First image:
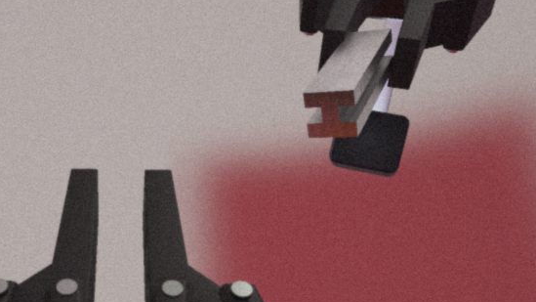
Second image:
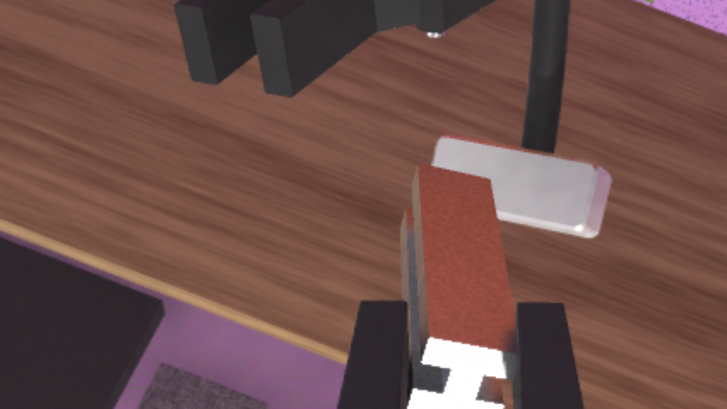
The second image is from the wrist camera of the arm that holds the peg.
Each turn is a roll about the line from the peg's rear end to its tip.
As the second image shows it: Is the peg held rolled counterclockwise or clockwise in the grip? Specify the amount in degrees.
14.6° clockwise
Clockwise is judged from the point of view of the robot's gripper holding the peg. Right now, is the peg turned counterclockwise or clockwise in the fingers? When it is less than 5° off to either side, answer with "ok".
Clockwise
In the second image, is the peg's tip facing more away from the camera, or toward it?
Away
